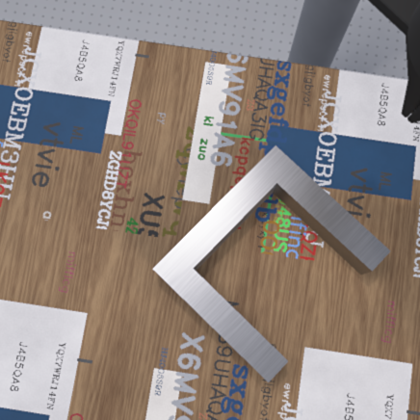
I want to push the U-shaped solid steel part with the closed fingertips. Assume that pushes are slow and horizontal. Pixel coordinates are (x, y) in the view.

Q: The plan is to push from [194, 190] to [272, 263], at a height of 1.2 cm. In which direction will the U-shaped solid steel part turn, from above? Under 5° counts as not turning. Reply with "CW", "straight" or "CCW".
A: straight
